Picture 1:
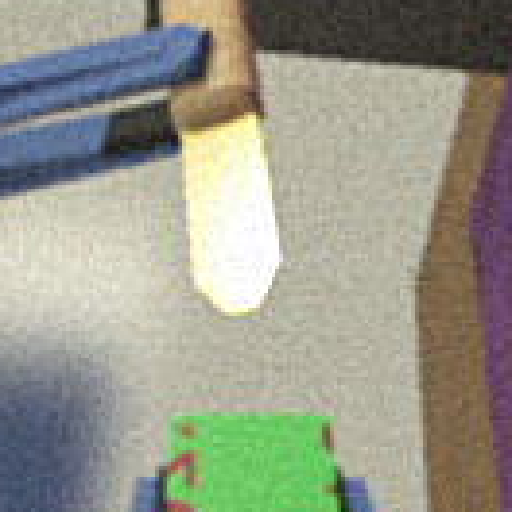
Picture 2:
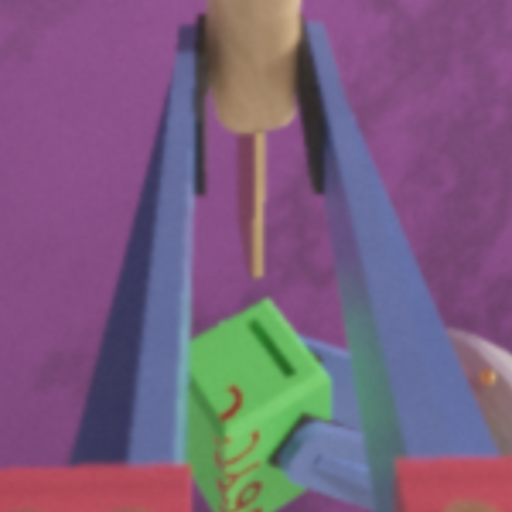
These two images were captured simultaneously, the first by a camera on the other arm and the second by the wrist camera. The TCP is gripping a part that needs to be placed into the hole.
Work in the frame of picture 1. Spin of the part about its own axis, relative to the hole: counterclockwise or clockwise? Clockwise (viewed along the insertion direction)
Clockwise

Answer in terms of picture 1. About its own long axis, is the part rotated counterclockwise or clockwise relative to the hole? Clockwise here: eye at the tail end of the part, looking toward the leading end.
Clockwise

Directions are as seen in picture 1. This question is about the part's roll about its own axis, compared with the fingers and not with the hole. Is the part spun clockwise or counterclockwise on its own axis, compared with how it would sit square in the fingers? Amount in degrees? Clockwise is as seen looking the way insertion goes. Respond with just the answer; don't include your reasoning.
Counterclockwise, 11.5°

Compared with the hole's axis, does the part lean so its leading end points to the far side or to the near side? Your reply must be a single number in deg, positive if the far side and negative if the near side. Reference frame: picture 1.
-0.3

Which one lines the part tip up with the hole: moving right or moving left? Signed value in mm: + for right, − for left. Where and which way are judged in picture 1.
+0.4

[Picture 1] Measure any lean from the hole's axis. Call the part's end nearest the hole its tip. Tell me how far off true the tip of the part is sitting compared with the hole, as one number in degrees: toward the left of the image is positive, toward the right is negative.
-5.1°

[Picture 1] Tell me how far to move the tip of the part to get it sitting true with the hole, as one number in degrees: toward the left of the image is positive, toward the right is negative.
5.1°

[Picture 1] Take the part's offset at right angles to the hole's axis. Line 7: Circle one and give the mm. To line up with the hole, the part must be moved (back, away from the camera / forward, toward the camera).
Forward, toward the camera, 4.8 mm
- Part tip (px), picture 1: [243, 310]
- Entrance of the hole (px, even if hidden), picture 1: [247, 430]
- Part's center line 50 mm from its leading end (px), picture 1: [218, 115]
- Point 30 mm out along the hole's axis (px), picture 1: [244, 282]
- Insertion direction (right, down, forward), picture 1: [0.00, 0.78, -0.62]
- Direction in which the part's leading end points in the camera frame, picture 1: [0.09, 0.78, -0.62]
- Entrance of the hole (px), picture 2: [270, 347]
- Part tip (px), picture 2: [248, 270]
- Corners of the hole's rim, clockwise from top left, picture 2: [245, 323], [255, 317], [297, 372], [286, 379]
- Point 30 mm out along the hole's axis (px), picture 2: [267, 249]
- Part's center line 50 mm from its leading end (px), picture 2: [250, 94]
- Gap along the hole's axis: 27.3 mm
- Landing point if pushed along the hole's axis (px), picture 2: [253, 358]
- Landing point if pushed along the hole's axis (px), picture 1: [245, 443]

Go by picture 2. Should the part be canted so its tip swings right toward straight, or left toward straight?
Right

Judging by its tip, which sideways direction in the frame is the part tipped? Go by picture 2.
Left

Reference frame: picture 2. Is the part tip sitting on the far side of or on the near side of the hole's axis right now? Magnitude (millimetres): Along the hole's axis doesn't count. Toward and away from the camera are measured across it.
Near side, 2.7 mm
